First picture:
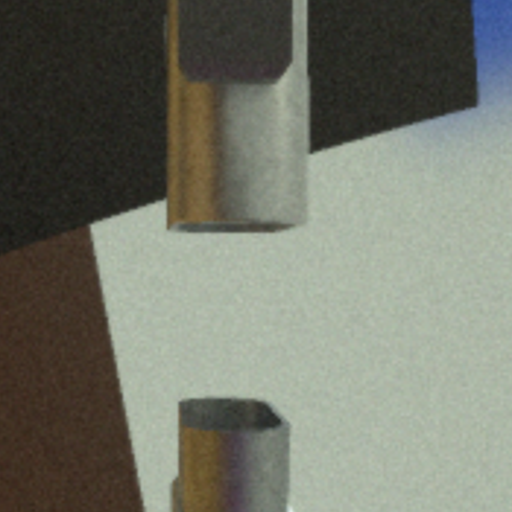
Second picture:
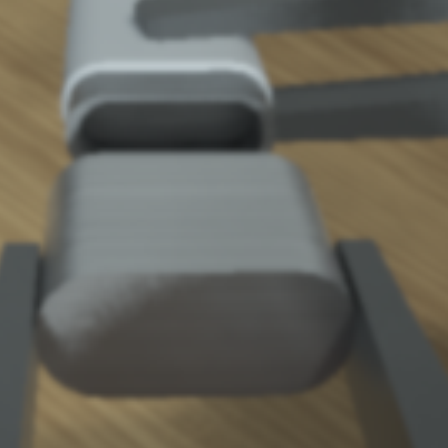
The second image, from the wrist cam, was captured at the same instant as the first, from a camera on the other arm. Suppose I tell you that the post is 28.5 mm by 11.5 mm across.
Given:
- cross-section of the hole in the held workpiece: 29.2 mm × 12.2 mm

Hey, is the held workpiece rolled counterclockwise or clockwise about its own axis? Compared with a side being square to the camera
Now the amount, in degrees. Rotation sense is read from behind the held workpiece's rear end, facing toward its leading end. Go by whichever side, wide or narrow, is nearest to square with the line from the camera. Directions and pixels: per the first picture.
Counterclockwise, 4°

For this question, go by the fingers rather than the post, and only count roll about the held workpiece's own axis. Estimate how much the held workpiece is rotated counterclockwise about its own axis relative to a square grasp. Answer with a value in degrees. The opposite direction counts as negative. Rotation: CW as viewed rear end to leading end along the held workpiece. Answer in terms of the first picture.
0
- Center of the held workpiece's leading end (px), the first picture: [232, 228]
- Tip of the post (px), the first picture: [230, 412]
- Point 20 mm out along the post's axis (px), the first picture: [232, 239]
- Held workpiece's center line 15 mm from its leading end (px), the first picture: [231, 99]
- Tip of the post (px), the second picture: [170, 135]
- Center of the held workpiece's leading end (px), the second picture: [180, 208]
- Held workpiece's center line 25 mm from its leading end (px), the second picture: [195, 324]
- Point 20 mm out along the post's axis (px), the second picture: [179, 203]
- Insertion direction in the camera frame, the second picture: [0.01, -0.40, 0.92]
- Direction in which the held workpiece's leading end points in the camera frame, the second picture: [0.01, -0.40, 0.92]
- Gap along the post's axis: 21.3 mm
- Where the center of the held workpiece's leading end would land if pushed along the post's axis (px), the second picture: [170, 135]
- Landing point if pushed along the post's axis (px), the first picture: [230, 412]
